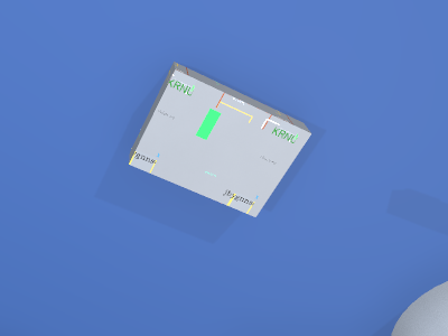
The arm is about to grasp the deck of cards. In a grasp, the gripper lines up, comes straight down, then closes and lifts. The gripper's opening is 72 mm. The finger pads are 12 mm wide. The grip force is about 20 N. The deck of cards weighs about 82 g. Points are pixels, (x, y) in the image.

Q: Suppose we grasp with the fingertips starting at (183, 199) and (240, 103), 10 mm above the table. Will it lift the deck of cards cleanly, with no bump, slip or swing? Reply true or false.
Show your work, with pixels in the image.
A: Way in: a finger hits the deck of cards at (236, 100).
Answer: false
